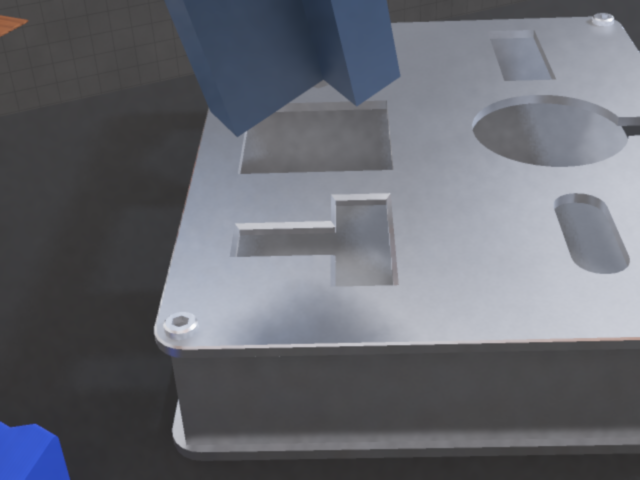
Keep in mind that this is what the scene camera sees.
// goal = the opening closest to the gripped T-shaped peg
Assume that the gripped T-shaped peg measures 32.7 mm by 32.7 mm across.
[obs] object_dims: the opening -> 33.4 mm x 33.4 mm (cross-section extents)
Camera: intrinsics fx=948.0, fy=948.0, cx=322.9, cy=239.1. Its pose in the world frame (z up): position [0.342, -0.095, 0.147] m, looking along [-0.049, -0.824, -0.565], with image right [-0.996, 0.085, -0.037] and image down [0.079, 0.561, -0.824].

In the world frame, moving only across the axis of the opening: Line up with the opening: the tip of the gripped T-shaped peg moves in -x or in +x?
-x
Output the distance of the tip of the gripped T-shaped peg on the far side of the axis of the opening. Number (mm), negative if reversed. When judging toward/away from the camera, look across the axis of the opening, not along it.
8.2
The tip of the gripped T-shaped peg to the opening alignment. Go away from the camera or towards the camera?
Towards
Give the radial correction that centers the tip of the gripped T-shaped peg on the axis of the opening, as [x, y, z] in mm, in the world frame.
[-2.7, 8.3, 0.0]
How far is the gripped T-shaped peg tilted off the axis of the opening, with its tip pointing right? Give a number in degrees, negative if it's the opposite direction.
10
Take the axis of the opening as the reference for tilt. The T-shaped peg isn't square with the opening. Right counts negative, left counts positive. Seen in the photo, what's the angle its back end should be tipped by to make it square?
-10°
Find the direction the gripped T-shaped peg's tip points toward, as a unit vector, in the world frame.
[-0.19, -0.29, -0.94]
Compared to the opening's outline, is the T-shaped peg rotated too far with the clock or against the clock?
against
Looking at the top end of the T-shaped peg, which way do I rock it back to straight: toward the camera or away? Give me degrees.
Away from the camera, 18°
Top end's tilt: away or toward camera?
toward
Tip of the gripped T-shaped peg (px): (290, 85)
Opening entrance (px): (313, 237)
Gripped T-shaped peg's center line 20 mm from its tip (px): (266, 9)
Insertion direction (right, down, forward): [0.04, 0.82, 0.56]
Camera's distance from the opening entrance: 20.7 cm
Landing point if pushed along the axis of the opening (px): (298, 218)
